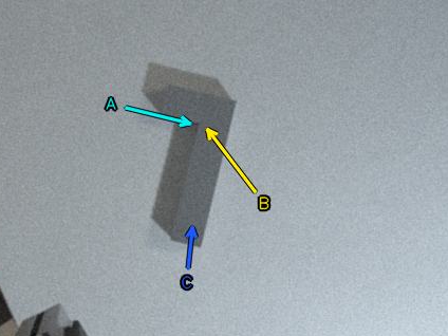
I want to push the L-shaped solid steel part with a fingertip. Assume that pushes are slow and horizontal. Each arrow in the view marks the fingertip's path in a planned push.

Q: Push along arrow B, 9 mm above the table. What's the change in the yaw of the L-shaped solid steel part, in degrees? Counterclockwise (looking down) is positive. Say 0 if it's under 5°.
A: 16
